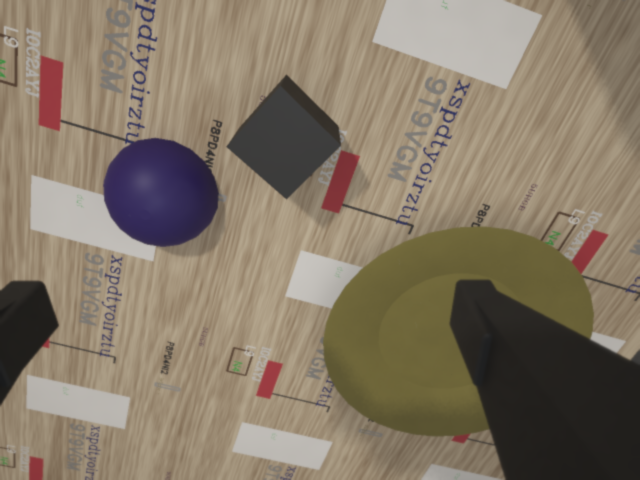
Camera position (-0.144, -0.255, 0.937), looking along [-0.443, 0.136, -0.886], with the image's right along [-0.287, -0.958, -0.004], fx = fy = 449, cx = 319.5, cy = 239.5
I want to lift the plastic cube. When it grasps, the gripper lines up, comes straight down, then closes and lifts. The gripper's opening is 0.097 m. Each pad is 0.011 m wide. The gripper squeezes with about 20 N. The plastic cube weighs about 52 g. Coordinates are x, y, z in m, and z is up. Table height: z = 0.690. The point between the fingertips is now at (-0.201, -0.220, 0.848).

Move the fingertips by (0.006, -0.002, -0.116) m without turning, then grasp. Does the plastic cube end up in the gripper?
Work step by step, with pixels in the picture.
Open fingertips: (182, 146) and (391, 145)
Their height above the table: 0.042 m
Way in: clear.
Between the pads: nothing. They close 0.003 m short of it.
Answer: No

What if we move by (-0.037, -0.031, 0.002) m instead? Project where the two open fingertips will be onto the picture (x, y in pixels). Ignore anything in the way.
(229, 391) and (592, 390)

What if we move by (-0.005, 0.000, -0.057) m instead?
(145, 222) and (413, 221)

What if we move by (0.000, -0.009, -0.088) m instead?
(185, 173) and (420, 172)
